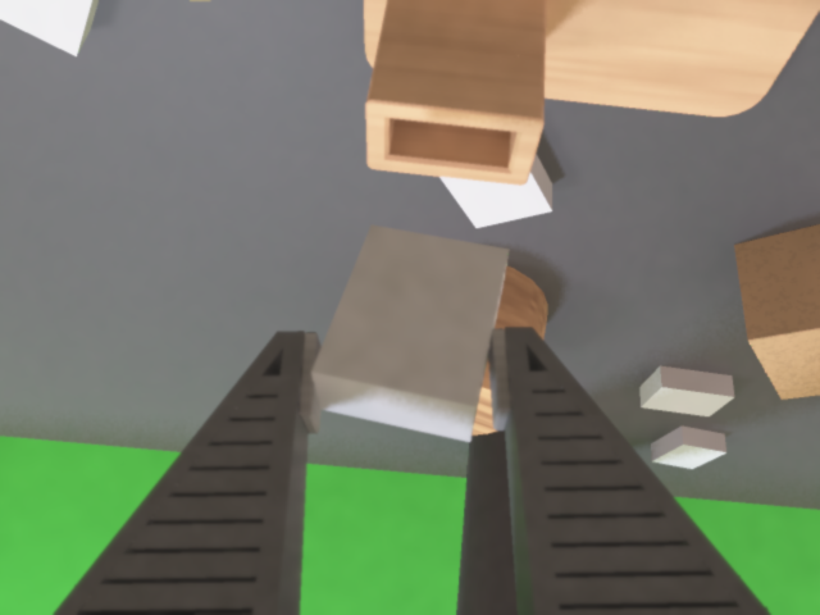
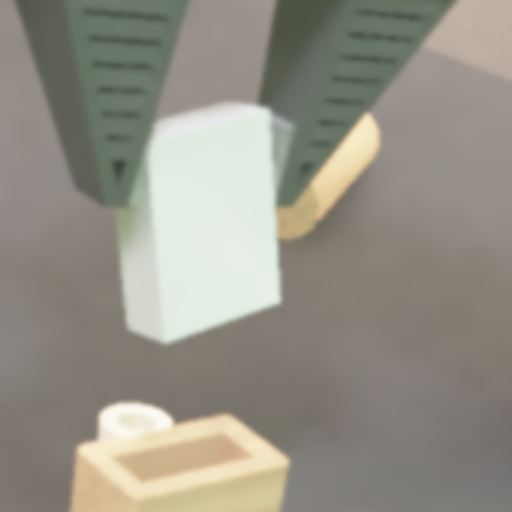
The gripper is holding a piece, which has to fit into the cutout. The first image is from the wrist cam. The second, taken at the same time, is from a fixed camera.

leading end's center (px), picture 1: (437, 257)
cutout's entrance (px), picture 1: (450, 146)
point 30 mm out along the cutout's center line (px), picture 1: (436, 269)
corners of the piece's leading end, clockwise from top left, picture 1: (371, 224), (509, 249), (502, 288), (372, 264)
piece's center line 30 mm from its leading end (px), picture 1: (397, 390)
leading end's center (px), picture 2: (204, 315)
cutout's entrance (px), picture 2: (184, 453)
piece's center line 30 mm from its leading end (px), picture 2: (190, 141)
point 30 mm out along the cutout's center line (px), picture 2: (206, 300)
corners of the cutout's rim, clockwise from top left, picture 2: (109, 452), (223, 428), (257, 454), (142, 480)
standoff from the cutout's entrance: 27.2 mm
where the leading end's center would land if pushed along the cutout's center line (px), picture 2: (184, 453)
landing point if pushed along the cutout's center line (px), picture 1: (450, 146)

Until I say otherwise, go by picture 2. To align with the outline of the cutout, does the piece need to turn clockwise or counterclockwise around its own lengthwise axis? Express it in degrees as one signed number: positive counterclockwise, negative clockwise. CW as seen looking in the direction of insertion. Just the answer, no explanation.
-3

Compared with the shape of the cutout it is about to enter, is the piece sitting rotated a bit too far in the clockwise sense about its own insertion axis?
No

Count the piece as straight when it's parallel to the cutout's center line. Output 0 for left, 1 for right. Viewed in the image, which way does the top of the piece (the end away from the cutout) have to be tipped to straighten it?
1

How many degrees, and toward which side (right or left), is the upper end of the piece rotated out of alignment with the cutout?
12° to the left

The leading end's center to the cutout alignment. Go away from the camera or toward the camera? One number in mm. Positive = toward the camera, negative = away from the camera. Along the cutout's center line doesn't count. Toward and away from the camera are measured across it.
0.0

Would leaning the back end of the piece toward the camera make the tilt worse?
No
